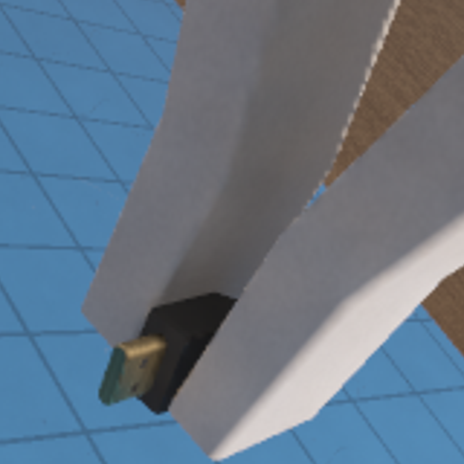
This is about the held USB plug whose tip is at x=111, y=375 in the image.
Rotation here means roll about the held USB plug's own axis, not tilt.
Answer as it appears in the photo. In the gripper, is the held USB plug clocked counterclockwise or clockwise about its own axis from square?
Counterclockwise
